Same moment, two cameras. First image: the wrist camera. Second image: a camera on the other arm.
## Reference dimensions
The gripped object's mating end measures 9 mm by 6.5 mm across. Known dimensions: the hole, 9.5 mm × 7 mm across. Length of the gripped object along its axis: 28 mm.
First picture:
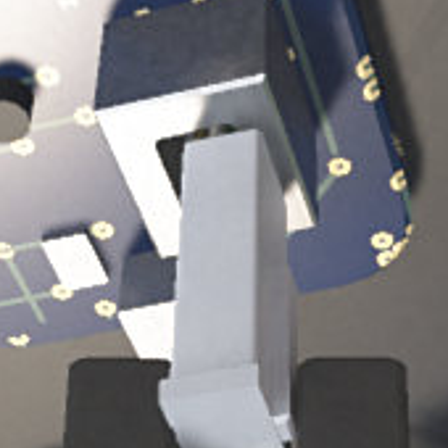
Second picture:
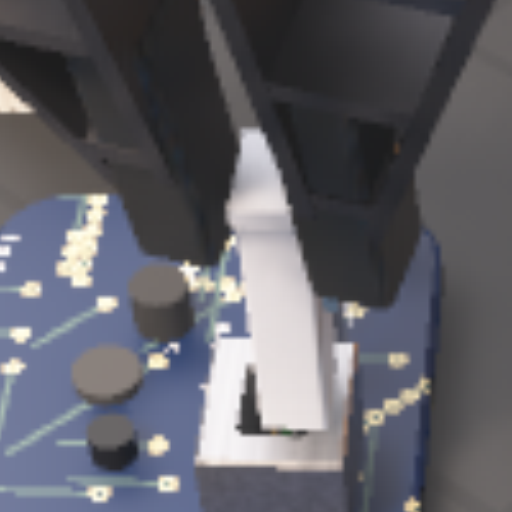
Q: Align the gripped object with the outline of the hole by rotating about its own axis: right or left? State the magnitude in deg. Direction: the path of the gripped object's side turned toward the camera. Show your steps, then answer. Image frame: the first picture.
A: Across its leading end, its midline runs from [198, 182] to [274, 167]
Matched to the hole, that would run from [198, 182] to [274, 166]
So it's rolled about 1° right
Answer: 1° left
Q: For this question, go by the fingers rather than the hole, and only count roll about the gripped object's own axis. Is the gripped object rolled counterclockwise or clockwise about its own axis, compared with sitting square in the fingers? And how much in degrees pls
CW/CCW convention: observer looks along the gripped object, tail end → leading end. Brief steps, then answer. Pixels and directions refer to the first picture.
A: Across its leading end, its midline runs from [198, 182] to [274, 167]
Square in the fingers, that would run from [196, 174] to [276, 174]
So it's rolled about 15° counterclockwise
Answer: 15° counterclockwise
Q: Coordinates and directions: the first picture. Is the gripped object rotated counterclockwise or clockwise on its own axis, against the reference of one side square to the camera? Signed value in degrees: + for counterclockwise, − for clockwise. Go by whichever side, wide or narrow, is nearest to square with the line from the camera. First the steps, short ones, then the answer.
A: Across its leading end, its midline runs from [198, 182] to [274, 167]
Square to the camera, that would run from [196, 173] to [276, 175]
So it's rolled about 17° counterclockwise
Answer: 17
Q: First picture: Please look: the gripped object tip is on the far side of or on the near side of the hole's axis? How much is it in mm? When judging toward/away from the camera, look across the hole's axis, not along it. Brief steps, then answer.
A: The first picture: leading end at [236, 174], hole at [209, 173]
The second picture: leading end at [300, 396], hole at [277, 399]
Let g be the gap along the axis, d the offset away from the first picture's camera, and s the offset to the right in the first picture
s ≈ 2.2 mm
In the first picture it looks 0.0 mm out along the axis: 0.66 g + 0.75 d - 0.01 s = 0.0
In the second picture it looks 0.0 mm out along the axis: 0.69 g - 0.63 d - 0.36 s = 0.0
Solving: g = 0.7 mm, d = -0.5 mm
Answer: 0.5 mm to the near side
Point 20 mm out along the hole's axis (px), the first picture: [201, 353]
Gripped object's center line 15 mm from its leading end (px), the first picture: [232, 306]
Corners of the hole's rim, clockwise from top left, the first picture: [150, 139], [233, 121], [266, 206], [186, 223]
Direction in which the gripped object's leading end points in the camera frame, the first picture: [0.00, -0.73, 0.68]
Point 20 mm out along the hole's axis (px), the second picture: [258, 245]
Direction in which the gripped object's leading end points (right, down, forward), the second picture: [0.00, 0.58, 0.82]
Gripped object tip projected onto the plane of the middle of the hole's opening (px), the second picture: [300, 401]
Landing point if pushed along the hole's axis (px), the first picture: [236, 169]
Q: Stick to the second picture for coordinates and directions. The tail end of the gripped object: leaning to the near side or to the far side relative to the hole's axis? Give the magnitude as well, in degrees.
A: 0°
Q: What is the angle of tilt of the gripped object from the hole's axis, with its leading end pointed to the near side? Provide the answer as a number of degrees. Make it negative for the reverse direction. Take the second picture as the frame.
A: 0
